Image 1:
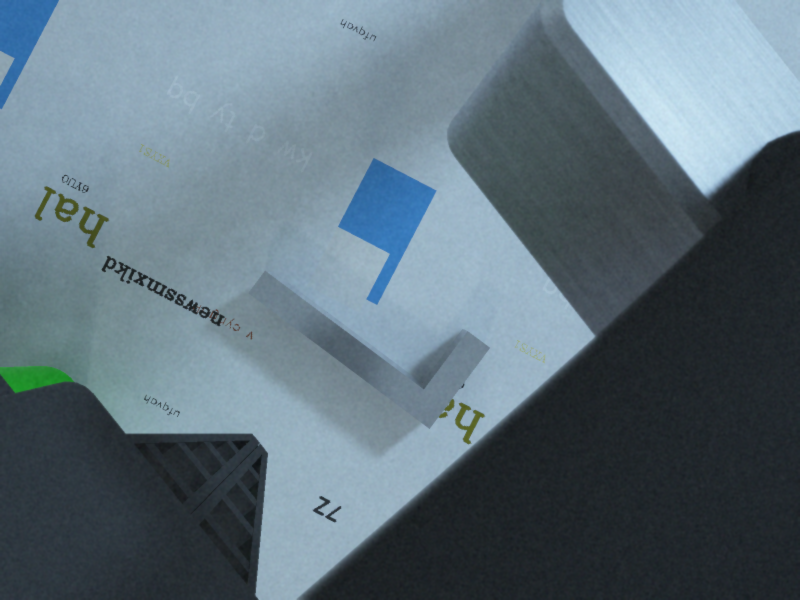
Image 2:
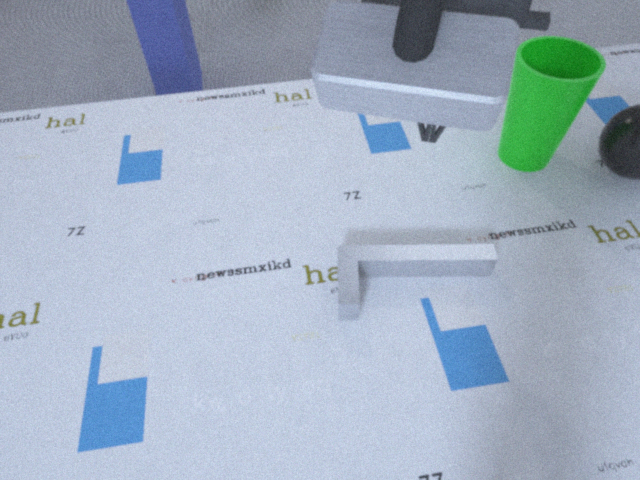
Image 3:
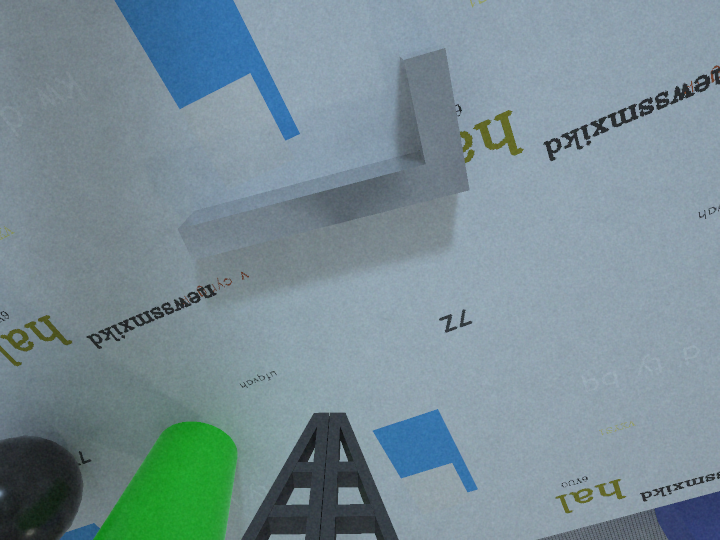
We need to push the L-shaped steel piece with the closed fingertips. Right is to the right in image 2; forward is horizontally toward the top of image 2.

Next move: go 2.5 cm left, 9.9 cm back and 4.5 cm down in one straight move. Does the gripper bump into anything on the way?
No.
